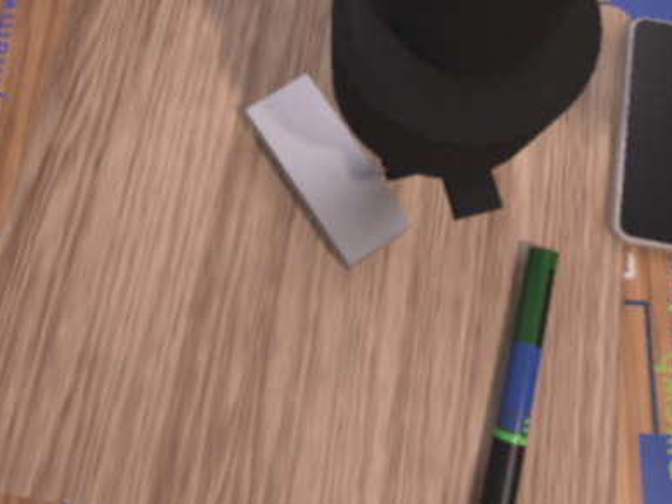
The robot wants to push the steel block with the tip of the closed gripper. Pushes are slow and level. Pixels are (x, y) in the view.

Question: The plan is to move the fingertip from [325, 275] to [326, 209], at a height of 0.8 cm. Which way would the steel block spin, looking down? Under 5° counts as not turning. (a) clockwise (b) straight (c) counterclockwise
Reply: c
